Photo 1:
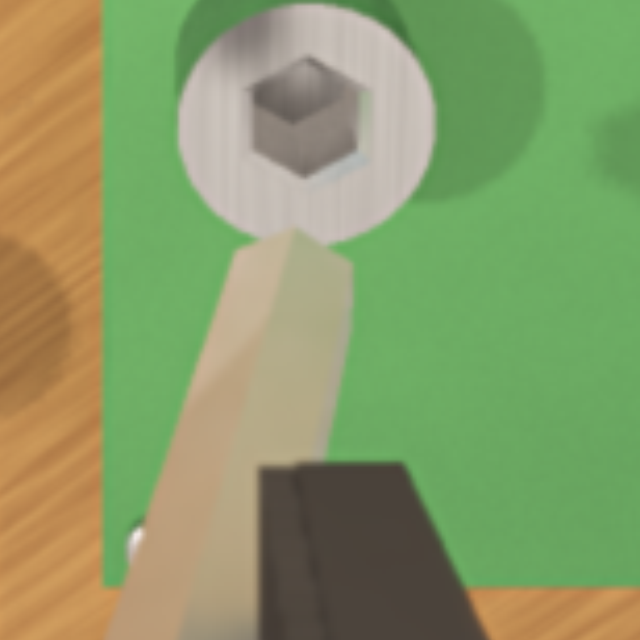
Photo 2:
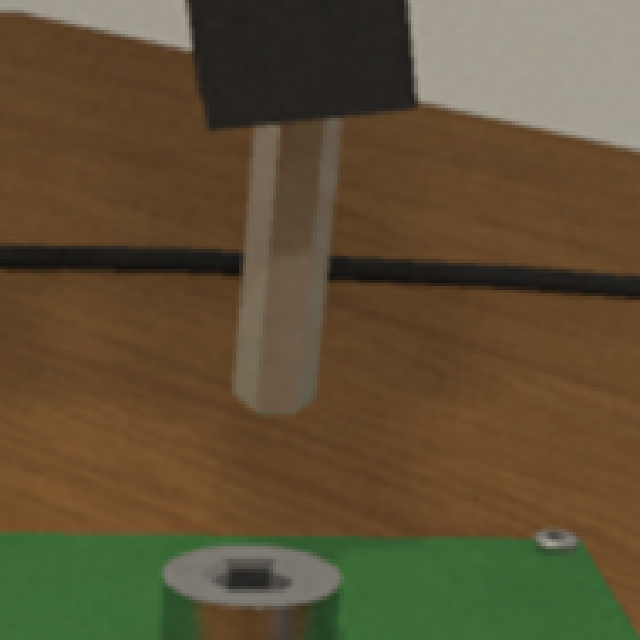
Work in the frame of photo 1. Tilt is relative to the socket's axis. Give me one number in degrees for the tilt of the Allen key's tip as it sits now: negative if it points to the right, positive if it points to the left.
-13°
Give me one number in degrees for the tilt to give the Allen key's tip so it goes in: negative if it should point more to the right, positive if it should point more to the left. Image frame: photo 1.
+13°
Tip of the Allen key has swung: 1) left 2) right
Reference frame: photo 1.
2
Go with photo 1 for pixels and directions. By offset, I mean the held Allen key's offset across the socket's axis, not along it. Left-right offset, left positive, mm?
3.2 mm
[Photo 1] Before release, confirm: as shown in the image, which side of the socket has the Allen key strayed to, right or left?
Left
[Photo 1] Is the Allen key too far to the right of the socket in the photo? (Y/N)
N
